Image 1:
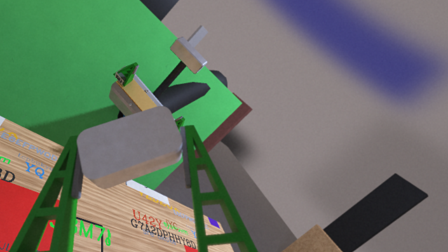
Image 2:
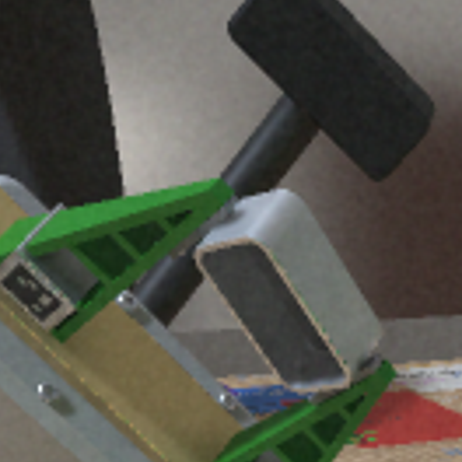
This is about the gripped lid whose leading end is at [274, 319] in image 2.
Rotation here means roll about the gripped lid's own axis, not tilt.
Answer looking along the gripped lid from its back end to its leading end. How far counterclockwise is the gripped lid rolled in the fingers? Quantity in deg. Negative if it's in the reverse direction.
16
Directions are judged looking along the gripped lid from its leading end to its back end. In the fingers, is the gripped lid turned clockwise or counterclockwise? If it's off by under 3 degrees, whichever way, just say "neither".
Clockwise
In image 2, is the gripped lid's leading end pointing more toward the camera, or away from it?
Toward
